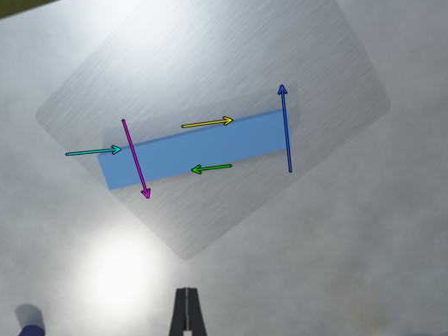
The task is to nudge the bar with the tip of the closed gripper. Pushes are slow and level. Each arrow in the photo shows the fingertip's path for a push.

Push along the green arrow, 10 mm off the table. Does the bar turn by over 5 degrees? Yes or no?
No
